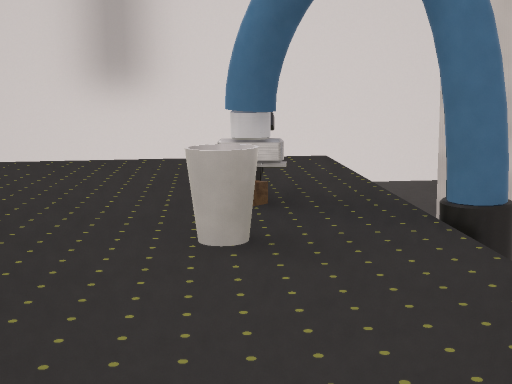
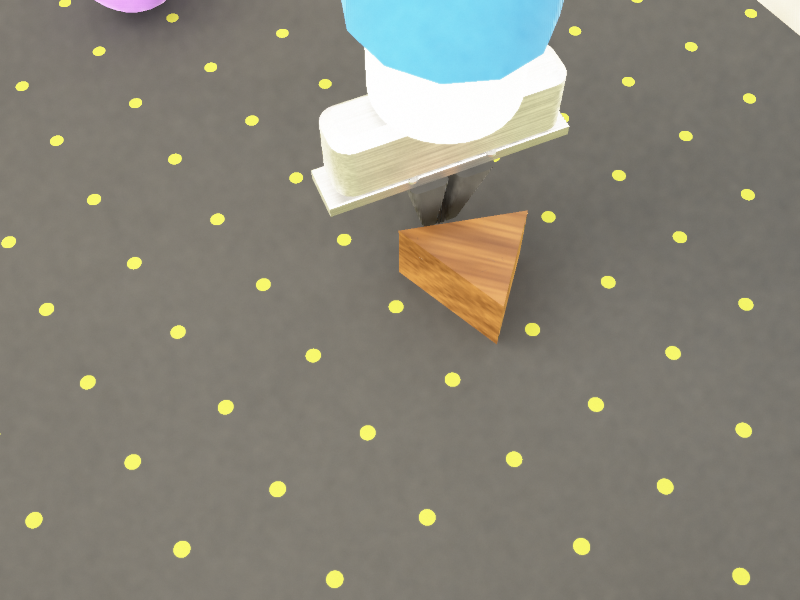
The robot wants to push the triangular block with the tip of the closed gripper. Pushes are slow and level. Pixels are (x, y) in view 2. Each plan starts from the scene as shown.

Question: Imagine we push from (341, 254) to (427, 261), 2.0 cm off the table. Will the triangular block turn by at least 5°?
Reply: Yes

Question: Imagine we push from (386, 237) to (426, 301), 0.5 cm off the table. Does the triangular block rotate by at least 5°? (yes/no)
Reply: yes

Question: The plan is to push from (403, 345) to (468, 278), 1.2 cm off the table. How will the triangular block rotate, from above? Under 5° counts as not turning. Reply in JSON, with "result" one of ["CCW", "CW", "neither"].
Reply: {"result": "neither"}
